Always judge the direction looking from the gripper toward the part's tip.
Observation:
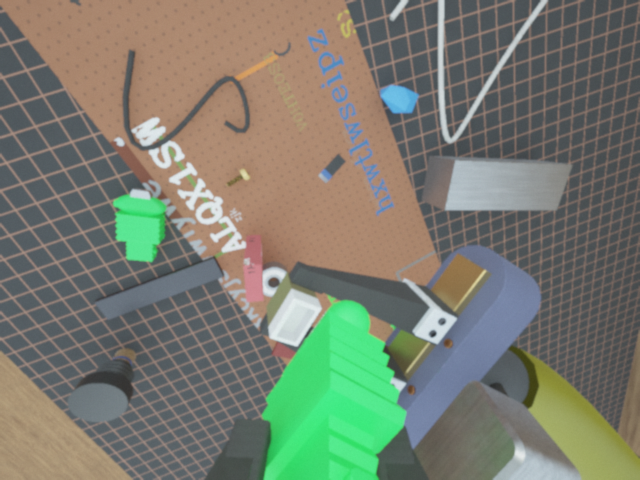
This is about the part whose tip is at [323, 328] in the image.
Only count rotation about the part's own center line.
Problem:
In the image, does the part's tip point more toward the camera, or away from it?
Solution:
away

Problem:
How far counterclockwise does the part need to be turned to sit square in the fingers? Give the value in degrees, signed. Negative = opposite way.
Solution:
31.1

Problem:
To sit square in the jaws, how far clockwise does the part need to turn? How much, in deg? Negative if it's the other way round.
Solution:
-31.1
